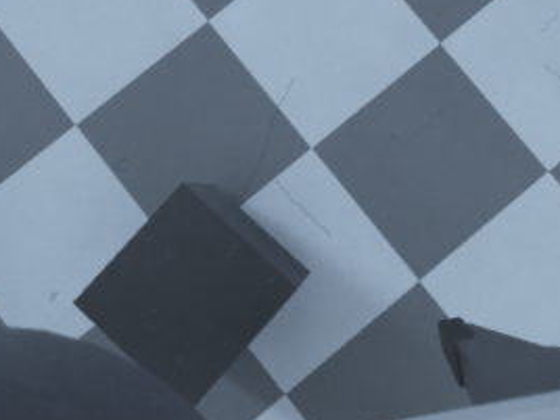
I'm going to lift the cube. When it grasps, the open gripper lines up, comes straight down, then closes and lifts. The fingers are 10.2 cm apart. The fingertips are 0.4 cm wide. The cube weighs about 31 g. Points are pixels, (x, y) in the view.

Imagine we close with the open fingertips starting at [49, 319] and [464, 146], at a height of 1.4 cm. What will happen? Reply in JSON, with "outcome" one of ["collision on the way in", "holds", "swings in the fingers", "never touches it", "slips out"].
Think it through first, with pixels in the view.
Way in: clear.
The fingers overlap it by 1.8 cm from their tips.
Width at the pads: 3.4 cm
Once gripped, the pads press on it about 10° from head-on.
Weight: about 31 g
Center of mass: [203, 285], 0.8 cm horizontally from the middle of where it's gripped
The pads can hold that.
Answer: {"outcome": "holds"}
